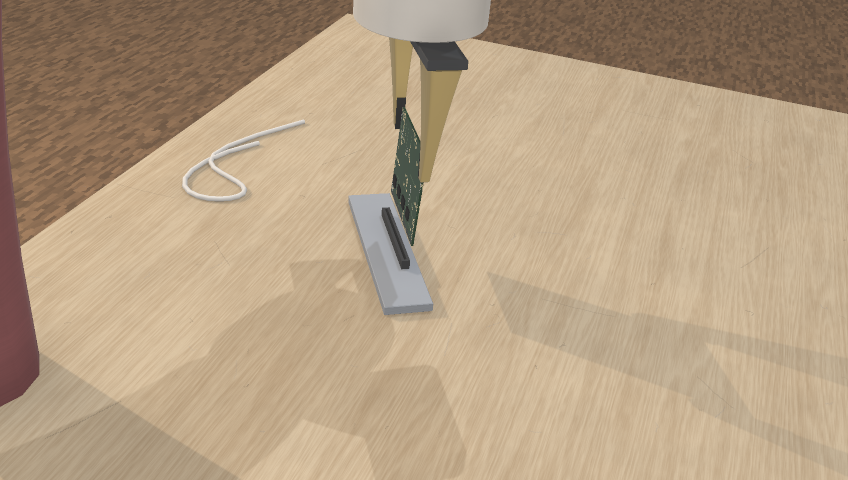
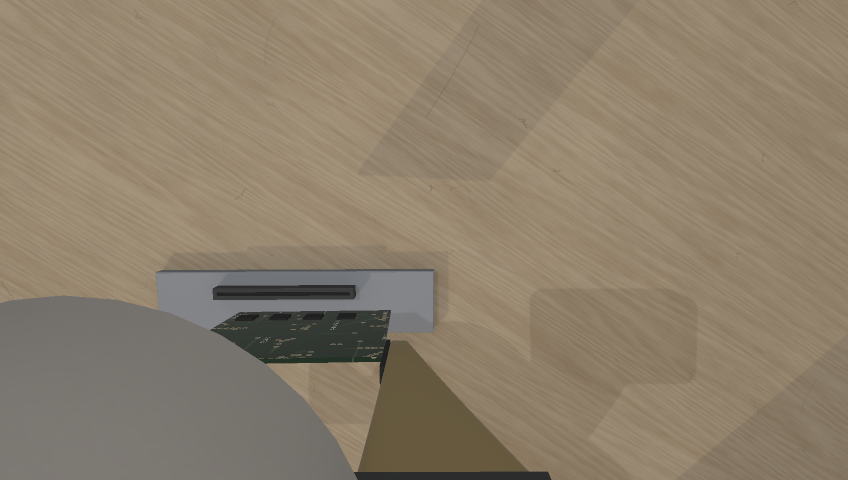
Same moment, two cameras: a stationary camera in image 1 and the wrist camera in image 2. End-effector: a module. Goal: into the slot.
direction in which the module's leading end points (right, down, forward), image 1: [-0.14, 0.82, 0.56]
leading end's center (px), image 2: (315, 312)
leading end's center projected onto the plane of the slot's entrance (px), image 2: (328, 297)
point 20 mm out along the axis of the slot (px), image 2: (270, 303)
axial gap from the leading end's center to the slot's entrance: 2.8 cm
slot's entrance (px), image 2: (283, 293)
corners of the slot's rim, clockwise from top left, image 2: (218, 292), (347, 291), (347, 295), (218, 296)

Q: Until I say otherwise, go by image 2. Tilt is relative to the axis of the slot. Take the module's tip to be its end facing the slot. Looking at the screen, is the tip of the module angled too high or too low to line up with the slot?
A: Too low

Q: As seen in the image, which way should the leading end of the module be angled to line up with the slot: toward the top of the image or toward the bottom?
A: top
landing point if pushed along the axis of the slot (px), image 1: (399, 250)
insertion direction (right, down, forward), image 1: [-0.08, 0.83, 0.55]
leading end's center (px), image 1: (401, 217)

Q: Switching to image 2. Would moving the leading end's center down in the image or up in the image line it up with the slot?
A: up

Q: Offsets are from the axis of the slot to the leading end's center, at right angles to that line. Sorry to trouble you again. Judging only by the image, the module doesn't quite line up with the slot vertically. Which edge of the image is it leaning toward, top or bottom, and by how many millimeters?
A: Bottom, 2 mm
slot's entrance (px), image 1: (395, 232)
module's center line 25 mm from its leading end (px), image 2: (303, 326)
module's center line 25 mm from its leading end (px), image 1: (406, 187)

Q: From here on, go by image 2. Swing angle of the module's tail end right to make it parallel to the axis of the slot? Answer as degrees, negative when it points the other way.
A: -2.1

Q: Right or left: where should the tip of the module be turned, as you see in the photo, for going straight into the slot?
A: right
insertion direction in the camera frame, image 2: [0.00, -0.13, 0.99]
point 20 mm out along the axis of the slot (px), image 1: (397, 209)

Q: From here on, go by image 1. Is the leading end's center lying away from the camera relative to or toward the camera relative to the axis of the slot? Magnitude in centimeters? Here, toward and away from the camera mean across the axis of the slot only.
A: 2.3 cm toward

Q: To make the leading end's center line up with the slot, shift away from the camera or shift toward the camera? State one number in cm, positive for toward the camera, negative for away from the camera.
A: -2.3
